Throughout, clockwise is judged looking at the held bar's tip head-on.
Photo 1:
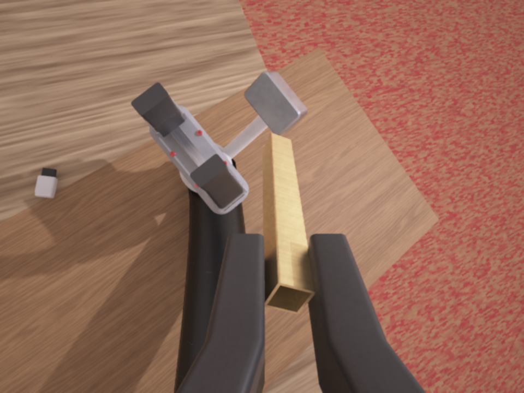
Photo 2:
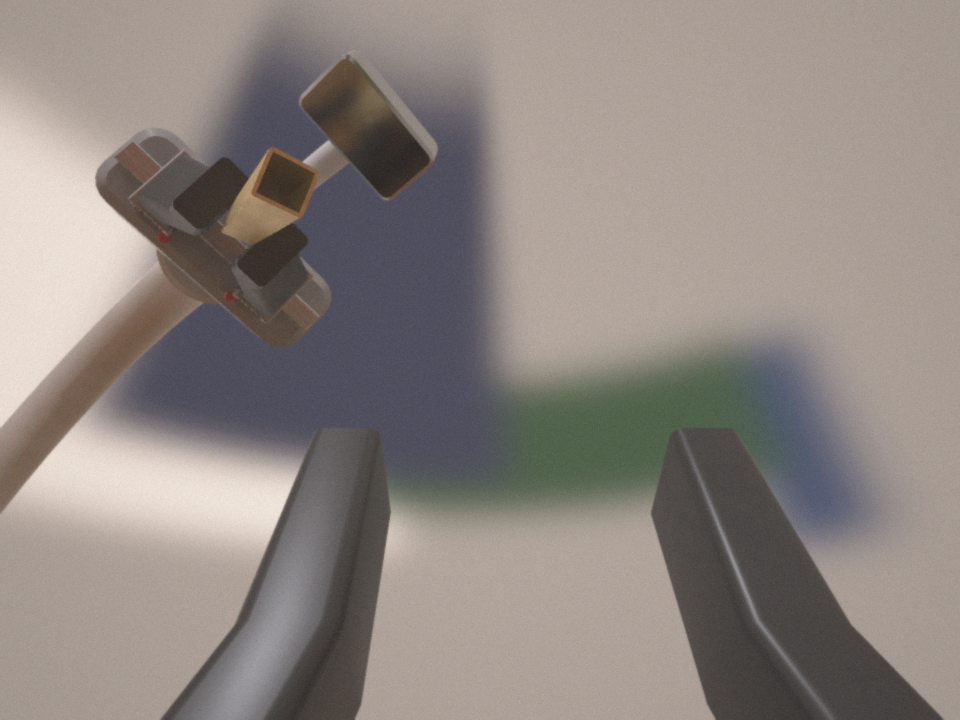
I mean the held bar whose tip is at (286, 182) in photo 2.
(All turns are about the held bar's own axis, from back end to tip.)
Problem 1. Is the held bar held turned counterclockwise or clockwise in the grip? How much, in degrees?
Counterclockwise, 21.7°
